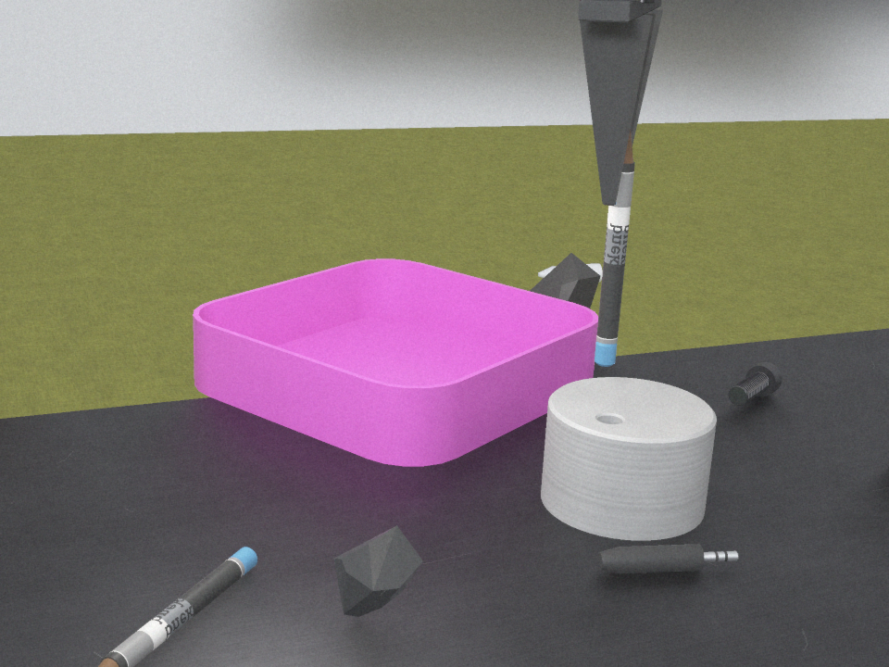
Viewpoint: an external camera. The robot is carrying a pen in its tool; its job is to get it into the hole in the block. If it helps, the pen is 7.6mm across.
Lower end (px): [604, 364]
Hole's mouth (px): [610, 418]
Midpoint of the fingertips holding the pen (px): [611, 201]
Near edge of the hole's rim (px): [609, 423]
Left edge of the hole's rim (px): [597, 417]
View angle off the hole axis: 68°
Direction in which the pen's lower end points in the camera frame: [-0.05, 0.95, 0.32]
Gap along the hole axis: 22 mm
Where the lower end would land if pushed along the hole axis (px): [599, 419]
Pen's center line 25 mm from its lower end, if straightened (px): [610, 298]
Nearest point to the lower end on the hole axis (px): [615, 363]
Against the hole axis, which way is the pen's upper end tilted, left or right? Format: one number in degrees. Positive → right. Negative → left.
0
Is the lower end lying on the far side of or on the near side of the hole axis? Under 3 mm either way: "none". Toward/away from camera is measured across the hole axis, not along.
none
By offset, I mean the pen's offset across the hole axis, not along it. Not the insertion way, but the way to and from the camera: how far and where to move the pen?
2 mm farther from the camera
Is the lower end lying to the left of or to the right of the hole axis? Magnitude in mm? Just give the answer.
4 mm left
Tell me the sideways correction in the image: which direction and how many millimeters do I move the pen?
Right, 4 mm
